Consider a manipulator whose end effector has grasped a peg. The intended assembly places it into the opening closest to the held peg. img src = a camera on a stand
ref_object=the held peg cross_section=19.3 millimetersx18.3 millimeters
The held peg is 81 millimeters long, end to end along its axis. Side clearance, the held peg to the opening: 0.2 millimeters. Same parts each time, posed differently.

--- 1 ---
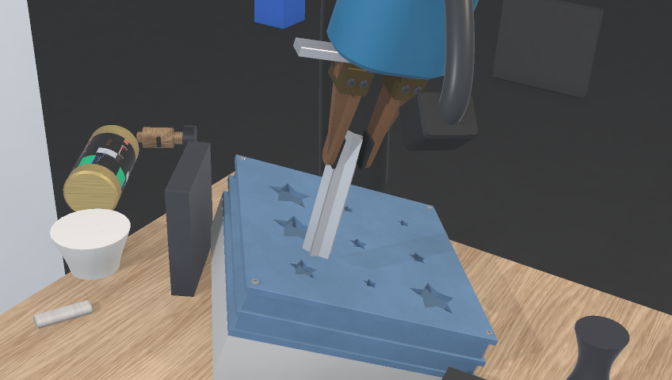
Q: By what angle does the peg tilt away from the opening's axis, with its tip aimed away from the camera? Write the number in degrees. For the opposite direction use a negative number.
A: -10
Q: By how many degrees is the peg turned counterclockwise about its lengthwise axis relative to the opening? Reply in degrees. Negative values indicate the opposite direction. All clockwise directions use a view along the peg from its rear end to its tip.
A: -2

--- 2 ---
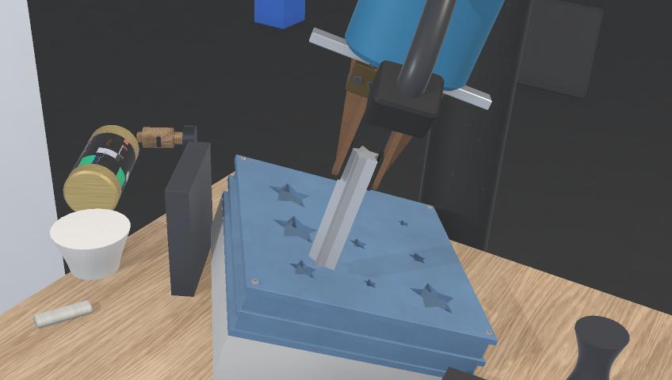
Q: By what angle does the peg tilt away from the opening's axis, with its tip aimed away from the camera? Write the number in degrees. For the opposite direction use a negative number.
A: 2
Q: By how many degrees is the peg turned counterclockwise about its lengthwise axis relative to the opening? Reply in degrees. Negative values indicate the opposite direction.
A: 2

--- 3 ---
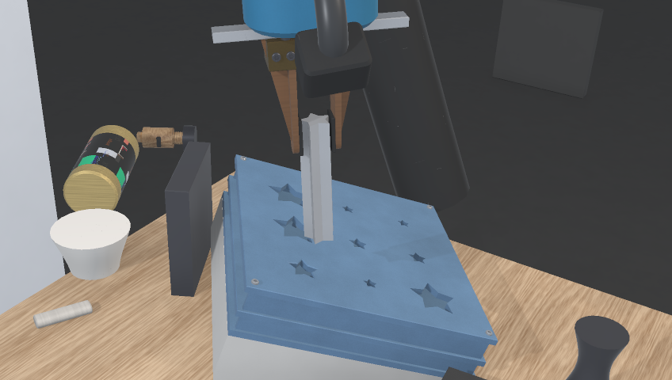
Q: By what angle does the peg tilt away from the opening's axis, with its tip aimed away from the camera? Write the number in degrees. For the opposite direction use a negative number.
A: 7
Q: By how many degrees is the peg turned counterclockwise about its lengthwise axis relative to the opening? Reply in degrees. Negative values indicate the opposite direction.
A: 10

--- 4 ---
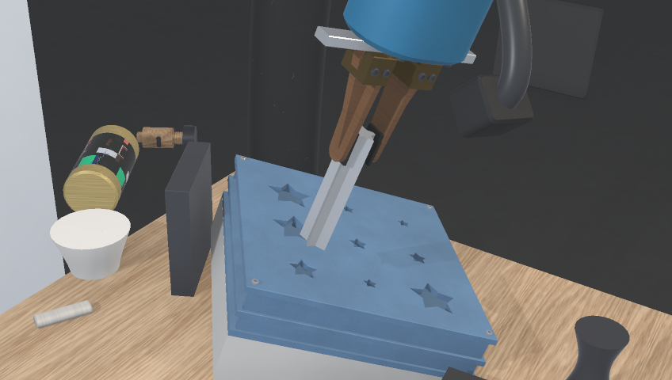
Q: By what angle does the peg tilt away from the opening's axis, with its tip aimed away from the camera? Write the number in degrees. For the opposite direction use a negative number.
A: 3
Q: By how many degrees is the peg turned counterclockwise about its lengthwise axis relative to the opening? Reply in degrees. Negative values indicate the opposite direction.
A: -1

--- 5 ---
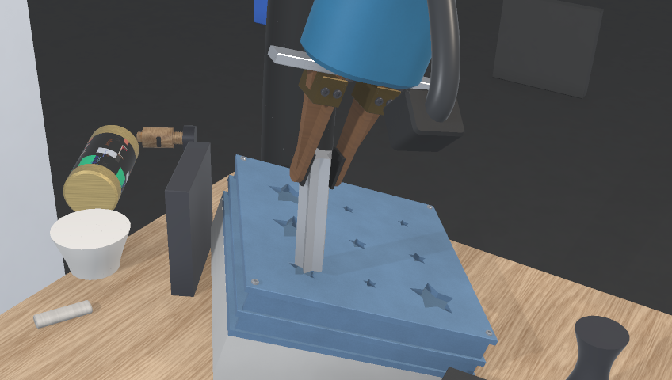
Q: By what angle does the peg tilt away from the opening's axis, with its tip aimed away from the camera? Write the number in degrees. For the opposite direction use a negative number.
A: 5
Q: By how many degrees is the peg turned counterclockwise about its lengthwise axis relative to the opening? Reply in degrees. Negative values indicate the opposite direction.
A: 6

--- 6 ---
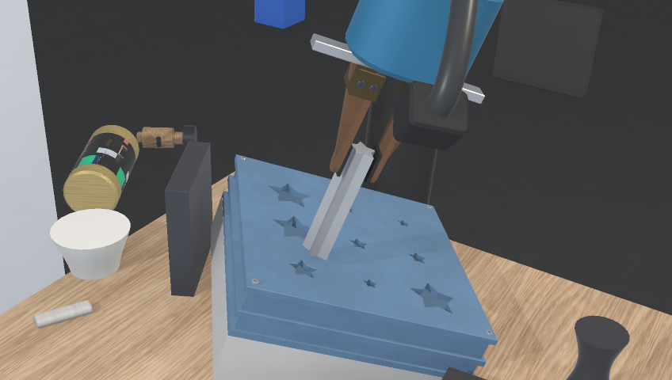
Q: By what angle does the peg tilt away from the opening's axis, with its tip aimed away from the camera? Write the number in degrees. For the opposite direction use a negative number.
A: 3
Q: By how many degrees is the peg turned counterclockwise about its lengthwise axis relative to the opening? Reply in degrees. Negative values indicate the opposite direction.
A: 0

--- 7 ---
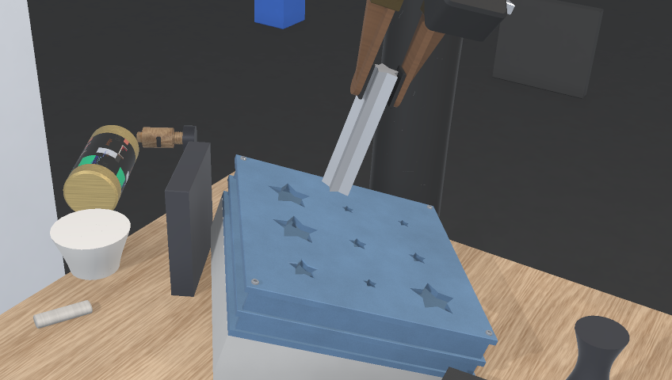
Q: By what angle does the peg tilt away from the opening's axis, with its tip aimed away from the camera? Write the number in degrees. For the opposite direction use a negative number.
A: 0
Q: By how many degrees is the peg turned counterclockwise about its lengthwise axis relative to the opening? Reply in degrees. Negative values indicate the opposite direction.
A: 0

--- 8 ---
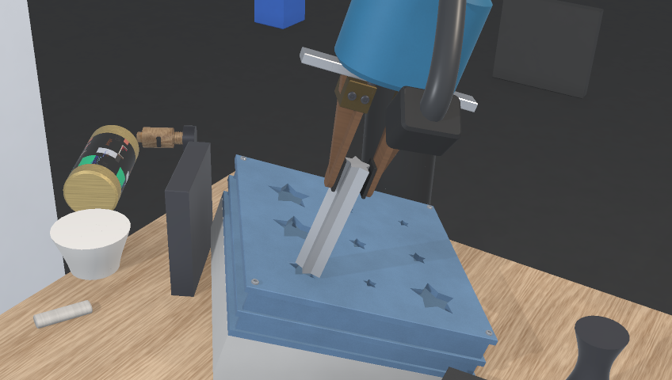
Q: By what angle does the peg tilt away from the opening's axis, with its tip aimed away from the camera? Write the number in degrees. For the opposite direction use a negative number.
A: -1
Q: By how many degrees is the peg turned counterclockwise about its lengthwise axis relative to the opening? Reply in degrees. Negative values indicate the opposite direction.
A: 0
